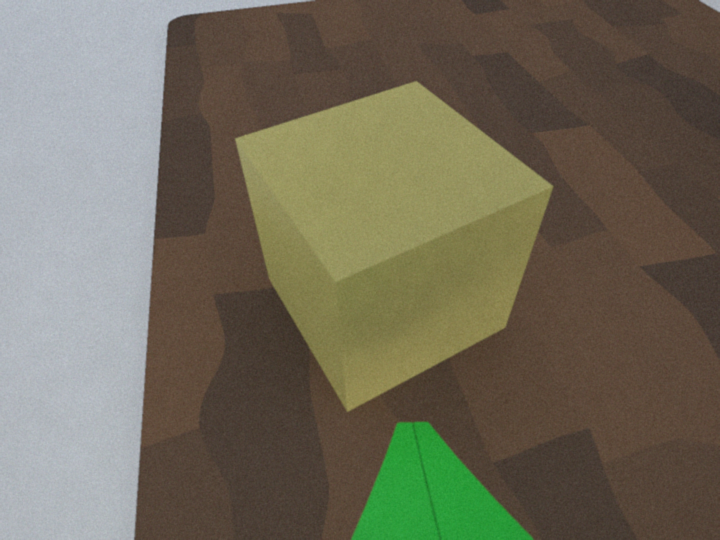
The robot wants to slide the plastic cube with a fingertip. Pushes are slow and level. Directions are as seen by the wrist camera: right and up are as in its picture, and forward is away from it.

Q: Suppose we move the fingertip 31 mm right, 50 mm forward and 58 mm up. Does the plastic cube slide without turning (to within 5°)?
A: No
